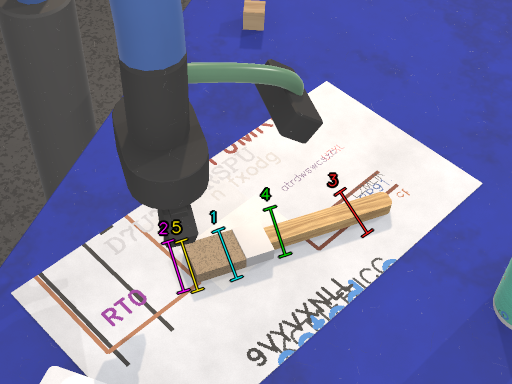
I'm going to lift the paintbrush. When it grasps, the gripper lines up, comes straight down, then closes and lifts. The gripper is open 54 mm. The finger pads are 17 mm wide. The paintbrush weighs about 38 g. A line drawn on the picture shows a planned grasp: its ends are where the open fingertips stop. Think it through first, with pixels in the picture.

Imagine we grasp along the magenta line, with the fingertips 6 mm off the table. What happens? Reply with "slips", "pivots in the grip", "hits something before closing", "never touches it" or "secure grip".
Open fingertips: (168, 241) and (183, 291)
Way in: clear.
Between the pads: nothing. They close 3 mm to the side of it.
Answer: never touches it
